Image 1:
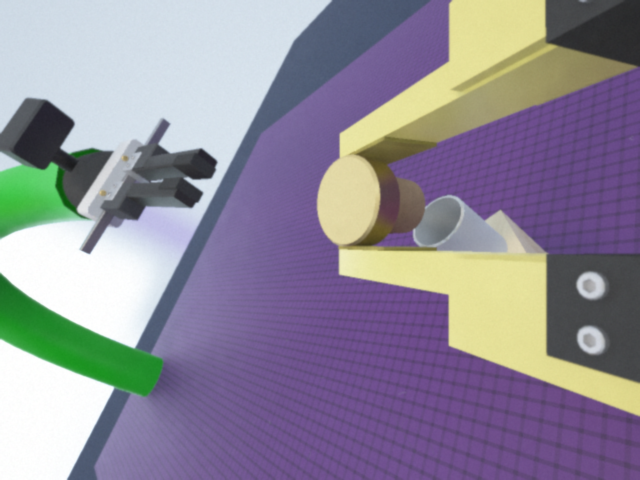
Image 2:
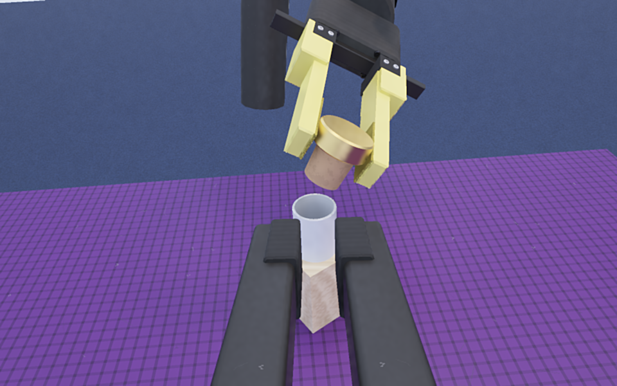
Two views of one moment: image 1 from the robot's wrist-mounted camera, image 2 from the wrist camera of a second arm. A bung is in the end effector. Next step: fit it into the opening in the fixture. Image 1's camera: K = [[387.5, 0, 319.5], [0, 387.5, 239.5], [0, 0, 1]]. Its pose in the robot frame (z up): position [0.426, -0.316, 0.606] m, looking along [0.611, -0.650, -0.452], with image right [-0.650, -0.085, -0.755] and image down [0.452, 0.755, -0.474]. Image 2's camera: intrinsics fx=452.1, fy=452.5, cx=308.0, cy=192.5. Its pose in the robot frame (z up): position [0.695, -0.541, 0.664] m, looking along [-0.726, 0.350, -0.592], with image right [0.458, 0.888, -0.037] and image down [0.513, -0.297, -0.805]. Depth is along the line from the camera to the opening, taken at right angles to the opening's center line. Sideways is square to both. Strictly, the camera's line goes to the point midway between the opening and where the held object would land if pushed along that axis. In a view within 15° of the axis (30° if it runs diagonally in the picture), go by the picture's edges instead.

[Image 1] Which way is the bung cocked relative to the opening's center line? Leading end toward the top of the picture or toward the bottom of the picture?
Up
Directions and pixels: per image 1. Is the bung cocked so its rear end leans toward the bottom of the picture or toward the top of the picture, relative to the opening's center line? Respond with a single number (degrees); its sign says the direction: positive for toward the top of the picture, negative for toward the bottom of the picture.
-20
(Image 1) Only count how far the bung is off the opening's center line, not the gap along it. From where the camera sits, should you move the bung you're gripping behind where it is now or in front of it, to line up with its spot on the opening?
Behind
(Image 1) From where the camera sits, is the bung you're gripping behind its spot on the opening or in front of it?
In front
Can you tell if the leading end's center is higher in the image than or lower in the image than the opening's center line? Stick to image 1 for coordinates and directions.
Lower
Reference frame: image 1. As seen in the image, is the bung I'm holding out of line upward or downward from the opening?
downward
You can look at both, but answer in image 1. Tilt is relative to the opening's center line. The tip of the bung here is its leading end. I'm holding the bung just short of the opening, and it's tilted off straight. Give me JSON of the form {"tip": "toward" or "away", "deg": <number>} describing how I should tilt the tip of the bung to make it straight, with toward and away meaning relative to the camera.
{"tip": "toward", "deg": 21}
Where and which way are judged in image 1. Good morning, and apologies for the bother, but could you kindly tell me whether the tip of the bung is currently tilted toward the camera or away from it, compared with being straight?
Away
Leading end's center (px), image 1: [403, 206]
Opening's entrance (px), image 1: [436, 221]
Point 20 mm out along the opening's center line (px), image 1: [408, 198]
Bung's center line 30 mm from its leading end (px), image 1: [351, 201]
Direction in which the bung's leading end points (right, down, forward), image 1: [0.79, 0.01, 0.62]
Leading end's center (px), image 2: [321, 178]
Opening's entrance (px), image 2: [314, 206]
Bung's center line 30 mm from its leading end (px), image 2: [345, 136]
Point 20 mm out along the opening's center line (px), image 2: [313, 180]
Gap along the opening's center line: 21.1 mm
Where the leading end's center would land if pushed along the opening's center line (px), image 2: [322, 206]
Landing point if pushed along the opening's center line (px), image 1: [433, 230]
